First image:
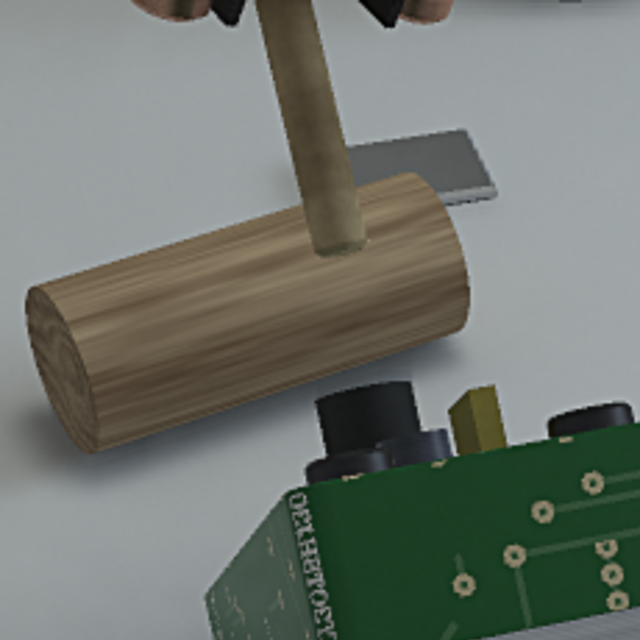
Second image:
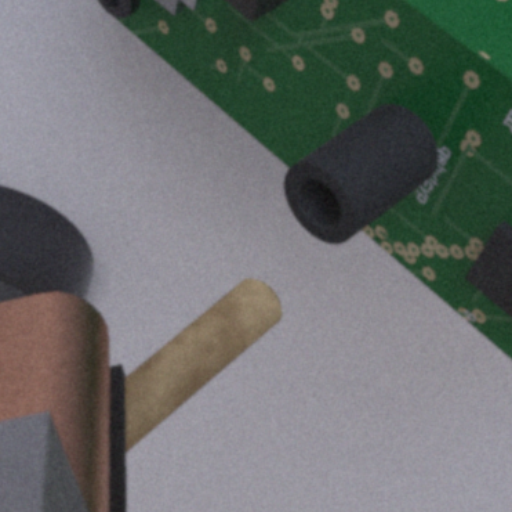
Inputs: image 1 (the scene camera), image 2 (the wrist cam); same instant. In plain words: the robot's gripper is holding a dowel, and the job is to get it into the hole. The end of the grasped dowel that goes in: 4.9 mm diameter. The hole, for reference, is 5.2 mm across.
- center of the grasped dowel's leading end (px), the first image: (342, 253)
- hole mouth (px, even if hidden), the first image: (363, 392)
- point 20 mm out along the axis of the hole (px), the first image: (316, 174)
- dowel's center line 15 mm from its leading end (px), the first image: (303, 86)
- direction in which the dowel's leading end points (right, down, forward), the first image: [0.22, 0.97, 0.09]
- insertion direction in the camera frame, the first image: [0.21, 0.98, 0.05]
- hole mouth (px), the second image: (318, 204)
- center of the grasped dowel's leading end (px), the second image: (265, 297)
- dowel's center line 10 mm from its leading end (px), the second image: (188, 361)
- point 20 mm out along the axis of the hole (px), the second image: (167, 313)
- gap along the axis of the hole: 12 mm
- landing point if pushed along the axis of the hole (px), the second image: (352, 231)
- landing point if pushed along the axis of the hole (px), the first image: (370, 384)
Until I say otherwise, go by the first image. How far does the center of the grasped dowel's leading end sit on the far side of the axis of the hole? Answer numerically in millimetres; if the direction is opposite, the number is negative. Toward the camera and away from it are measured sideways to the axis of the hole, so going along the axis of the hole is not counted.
-4
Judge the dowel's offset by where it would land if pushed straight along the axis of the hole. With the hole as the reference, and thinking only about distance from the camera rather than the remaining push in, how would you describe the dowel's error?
Closer to the camera than the target
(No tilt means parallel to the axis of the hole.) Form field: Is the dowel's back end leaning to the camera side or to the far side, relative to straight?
The back end leans 3° to the camera side.
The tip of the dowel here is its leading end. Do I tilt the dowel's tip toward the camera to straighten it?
Yes.
